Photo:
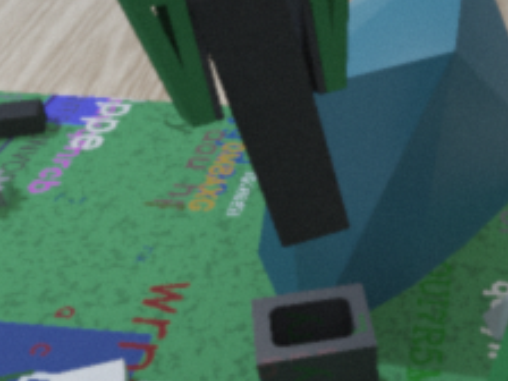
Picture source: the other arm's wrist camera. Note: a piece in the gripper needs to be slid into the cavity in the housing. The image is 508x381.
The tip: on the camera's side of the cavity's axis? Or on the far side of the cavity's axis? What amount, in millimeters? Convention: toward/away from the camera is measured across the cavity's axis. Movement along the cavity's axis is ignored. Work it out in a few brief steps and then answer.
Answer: Tip at (313, 227), cavity at (311, 321)
Gap along the axis ≈ 24.7 mm
Pushed straight in, it lands at (323, 312)
Its miss has a component of 7.9 px away from the camera
Scale that way ≈ 3.06 px/mm
Offset = 7.9 / 3.06 = 2.6 mm
=> Far side, 2.6 mm
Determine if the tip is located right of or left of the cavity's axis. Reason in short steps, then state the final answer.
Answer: Tip at (313, 227), cavity at (311, 321)
Gap along the axis ≈ 24.7 mm
Pushed straight in, it lands at (323, 312)
Its miss has a component of 12.4 px right
Scale that way ≈ 4.41 px/mm
Offset = 12.4 / 4.41 = 2.8 mm
=> Right
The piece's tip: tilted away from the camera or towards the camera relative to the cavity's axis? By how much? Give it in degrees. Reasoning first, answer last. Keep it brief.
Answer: If it were straight, the piece would be seen about 53° from end-on
It's seen about 51° from end-on
Its back end leans 53 - 51 = 2° towards the camera, so its tip points away from the camera
=> Away, 2°
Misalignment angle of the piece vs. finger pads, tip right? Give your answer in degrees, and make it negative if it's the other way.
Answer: 9
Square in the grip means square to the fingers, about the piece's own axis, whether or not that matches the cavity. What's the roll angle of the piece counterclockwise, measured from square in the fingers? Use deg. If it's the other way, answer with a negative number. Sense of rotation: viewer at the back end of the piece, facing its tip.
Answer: -15
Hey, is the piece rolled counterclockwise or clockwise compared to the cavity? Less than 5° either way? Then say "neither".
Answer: neither
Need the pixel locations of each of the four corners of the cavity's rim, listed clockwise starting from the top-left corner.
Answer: (268, 307), (348, 295), (357, 335), (272, 349)
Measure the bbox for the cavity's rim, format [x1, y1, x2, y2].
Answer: [268, 295, 357, 349]
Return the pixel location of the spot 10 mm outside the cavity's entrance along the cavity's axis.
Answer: (307, 289)
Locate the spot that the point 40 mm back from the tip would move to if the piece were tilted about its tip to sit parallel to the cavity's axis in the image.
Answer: (293, 41)
